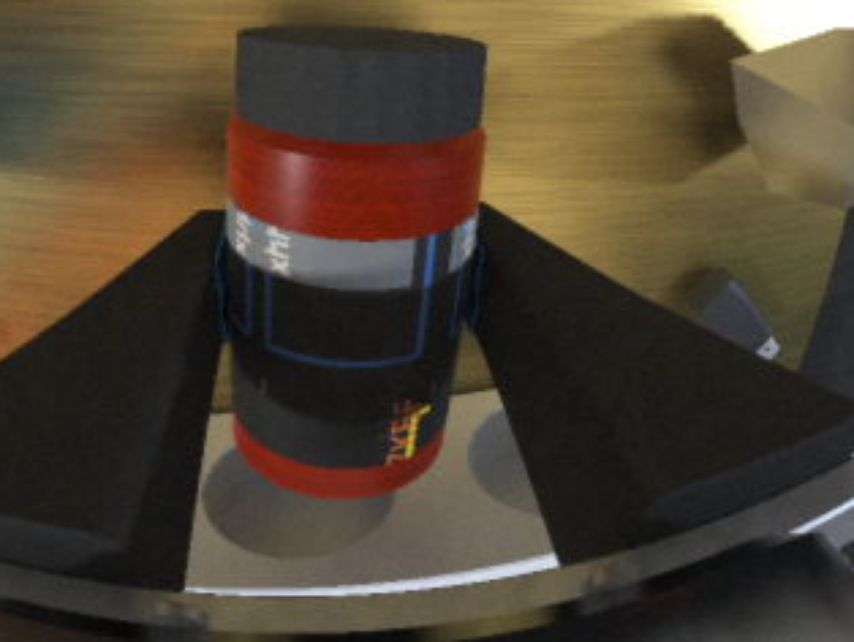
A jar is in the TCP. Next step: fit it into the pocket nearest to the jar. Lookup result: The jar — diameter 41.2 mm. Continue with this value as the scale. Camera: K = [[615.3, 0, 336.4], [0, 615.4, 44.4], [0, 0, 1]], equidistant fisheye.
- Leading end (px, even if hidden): (337, 432)
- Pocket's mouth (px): (298, 485)
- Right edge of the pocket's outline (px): (395, 472)
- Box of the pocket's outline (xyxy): [201, 424, 396, 558]
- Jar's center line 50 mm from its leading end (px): (352, 206)
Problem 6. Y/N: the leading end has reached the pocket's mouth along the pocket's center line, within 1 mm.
No
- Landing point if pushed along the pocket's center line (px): (344, 498)
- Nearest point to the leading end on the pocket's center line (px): (287, 419)
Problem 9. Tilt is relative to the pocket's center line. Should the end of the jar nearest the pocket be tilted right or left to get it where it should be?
right
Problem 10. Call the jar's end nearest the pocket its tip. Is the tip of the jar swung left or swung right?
It's swung left.
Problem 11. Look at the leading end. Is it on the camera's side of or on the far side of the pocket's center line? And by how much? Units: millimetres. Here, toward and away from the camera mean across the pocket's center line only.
Camera's side, 5.7 mm
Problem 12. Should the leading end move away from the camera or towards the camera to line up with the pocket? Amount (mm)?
Away, 5.7 mm
